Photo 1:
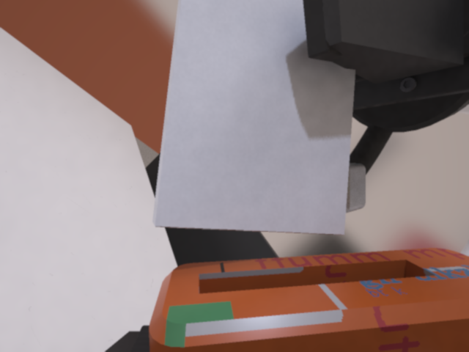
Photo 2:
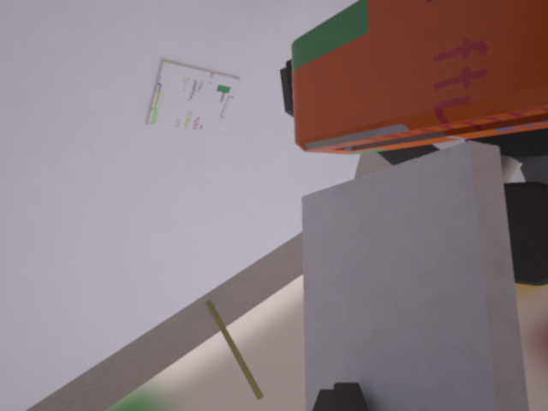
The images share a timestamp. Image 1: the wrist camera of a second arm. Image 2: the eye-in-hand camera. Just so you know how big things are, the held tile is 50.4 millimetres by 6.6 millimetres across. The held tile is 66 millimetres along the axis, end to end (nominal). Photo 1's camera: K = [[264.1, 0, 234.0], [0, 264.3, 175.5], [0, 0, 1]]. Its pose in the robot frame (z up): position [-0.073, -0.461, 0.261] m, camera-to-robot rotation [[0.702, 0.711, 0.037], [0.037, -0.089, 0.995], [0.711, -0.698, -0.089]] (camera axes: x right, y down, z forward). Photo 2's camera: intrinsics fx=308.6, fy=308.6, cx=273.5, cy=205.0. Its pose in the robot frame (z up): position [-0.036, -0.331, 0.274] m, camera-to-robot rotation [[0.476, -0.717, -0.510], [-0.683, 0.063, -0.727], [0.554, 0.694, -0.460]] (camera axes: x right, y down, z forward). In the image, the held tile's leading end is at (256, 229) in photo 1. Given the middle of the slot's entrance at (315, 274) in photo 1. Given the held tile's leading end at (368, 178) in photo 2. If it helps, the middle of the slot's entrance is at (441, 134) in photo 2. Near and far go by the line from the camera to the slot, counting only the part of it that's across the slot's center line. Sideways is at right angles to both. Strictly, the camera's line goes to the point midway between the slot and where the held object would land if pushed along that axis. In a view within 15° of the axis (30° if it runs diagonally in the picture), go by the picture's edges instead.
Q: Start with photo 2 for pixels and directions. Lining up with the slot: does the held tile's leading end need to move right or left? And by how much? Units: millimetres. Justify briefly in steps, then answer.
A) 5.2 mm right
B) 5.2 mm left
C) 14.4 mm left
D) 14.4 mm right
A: Leading end at (368, 178), slot at (441, 134)
Gap along the axis ≈ 8.5 mm
Pushed straight in, it lands at (367, 140)
Its miss has a component of 73.6 px left
Scale that way ≈ 5.11 px/mm
Offset = 73.6 / 5.11 = 14.4 mm
Final answer: D
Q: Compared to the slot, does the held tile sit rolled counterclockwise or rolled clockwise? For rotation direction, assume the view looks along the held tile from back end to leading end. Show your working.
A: Across its leading end, its midline runs from (356, 177) to (380, 180)
Matched to the slot, that would run from (359, 176) to (377, 180)
So it's rolled about 14° counterclockwise
Final answer: Counterclockwise
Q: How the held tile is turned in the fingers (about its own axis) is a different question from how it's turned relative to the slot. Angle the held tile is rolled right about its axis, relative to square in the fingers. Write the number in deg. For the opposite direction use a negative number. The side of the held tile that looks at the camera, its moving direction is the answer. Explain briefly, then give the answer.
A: Across its leading end, its midline runs from (356, 177) to (380, 180)
Square in the fingers, that would run from (353, 179) to (383, 178)
So it's rolled about 23° right
Final answer: 23
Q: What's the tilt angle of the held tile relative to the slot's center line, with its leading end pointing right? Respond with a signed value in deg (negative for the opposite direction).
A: -2
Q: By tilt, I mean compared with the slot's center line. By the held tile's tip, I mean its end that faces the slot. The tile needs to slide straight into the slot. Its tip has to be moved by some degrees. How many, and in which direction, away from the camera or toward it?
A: 11 degrees, toward the camera.
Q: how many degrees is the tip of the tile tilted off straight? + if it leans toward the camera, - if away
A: -11°
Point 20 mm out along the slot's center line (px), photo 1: (316, 187)
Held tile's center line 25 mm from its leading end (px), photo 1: (265, 132)
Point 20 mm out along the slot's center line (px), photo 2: (442, 230)
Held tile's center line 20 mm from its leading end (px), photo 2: (373, 271)
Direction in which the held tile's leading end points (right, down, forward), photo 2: [-0.01, -0.99, 0.14]
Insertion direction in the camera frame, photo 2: [-0.04, -1.00, -0.05]
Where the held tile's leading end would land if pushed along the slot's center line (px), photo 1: (257, 262)
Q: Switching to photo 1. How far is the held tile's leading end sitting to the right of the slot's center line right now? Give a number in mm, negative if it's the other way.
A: -13.7
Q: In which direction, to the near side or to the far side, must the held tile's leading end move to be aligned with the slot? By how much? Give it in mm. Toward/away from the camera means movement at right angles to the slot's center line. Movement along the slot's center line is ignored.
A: Near side, 4.8 mm
